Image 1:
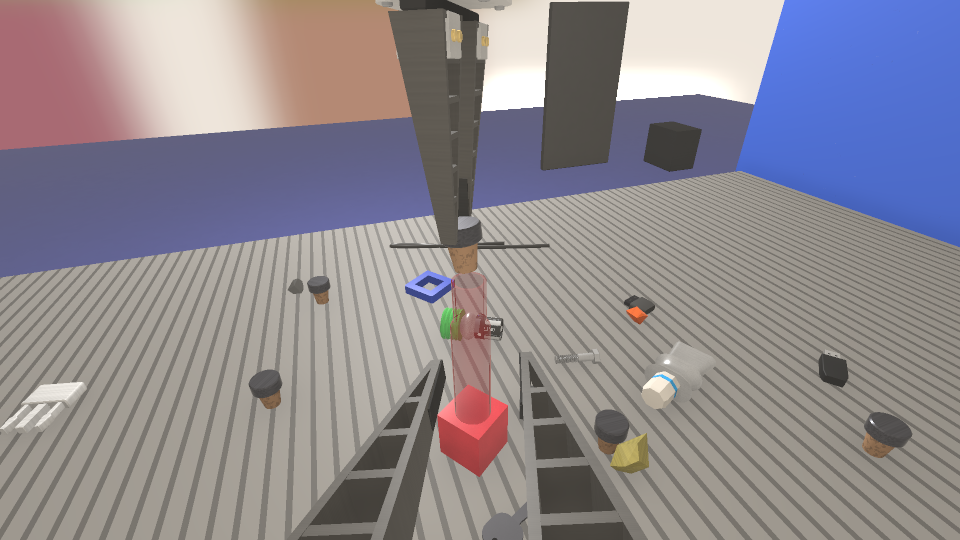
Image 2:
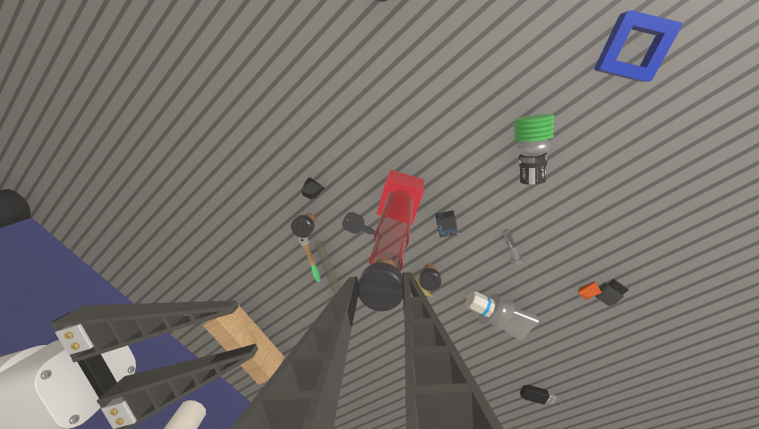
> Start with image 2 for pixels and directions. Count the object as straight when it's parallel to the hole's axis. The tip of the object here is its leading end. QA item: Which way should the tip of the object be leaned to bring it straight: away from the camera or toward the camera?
The tip should be leaned 7° toward the camera.
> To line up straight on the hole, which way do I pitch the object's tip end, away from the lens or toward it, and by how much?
Toward the lens, 7°
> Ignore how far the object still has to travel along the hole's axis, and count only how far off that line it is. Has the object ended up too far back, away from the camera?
No
